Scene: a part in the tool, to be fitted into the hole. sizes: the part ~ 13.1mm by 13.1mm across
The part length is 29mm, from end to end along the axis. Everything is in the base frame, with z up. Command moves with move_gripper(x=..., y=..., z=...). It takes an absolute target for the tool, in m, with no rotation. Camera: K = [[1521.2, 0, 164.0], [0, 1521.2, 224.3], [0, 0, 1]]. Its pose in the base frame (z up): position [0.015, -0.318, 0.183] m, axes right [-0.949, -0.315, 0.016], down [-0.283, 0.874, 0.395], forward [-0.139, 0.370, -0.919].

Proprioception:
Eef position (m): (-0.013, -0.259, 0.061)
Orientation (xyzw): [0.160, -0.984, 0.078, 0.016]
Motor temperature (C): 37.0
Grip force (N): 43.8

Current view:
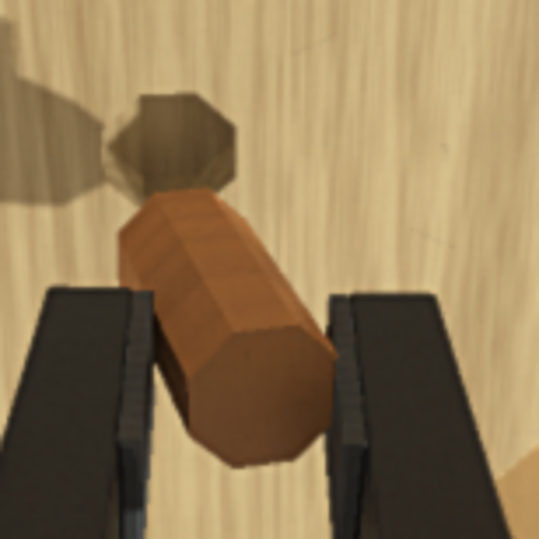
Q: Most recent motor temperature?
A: 37.0 C
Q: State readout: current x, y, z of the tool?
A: (-0.013, -0.259, 0.061)
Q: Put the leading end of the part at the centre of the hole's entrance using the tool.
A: move_gripper(x=-0.010, y=-0.265, z=0.050)
